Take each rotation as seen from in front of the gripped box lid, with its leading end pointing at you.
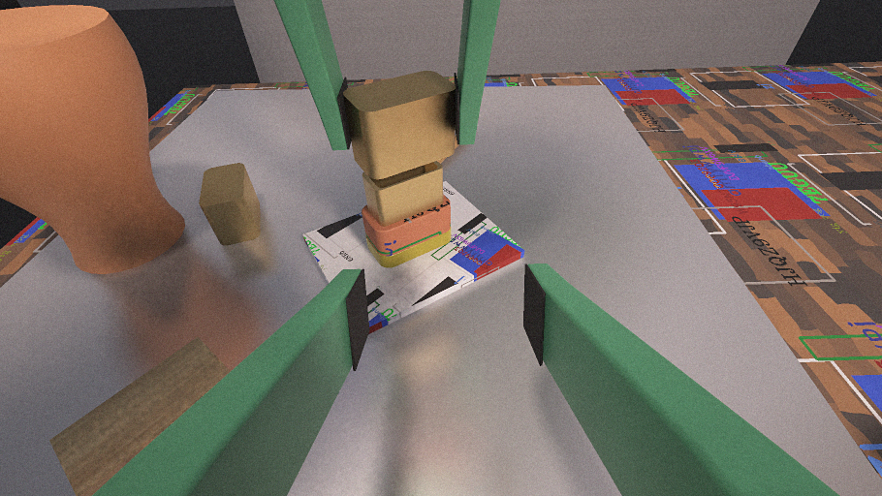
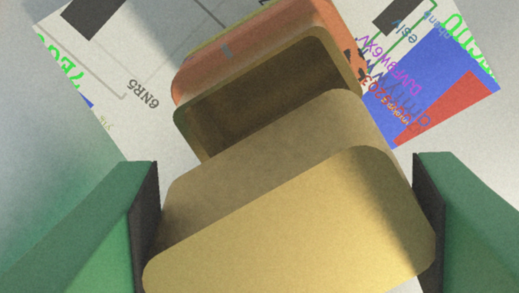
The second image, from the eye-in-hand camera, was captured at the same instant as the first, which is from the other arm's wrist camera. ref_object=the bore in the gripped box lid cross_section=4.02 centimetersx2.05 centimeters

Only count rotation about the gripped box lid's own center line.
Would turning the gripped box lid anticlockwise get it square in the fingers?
yes
